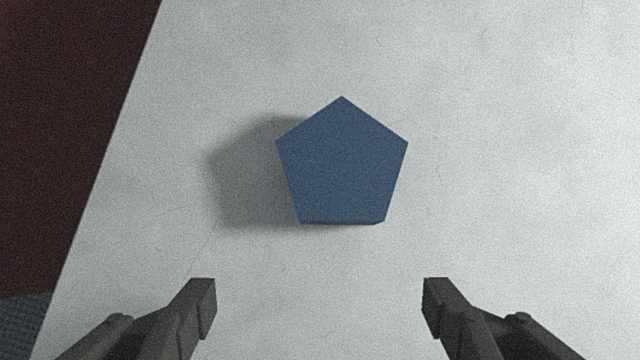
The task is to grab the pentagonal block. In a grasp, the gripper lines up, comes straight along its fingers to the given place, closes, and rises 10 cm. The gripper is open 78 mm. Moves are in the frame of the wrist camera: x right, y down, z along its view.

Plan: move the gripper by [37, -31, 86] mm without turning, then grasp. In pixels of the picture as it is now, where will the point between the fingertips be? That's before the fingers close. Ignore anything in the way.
[380, 200]

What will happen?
A finger hits the pentagonal block on the way in.
